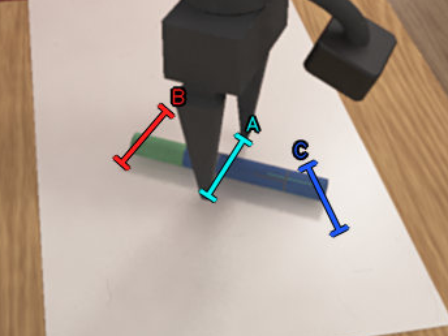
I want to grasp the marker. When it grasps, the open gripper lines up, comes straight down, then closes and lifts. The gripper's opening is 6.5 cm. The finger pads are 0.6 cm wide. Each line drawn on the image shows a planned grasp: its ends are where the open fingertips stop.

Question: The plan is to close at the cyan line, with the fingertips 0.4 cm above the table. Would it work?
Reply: Yes
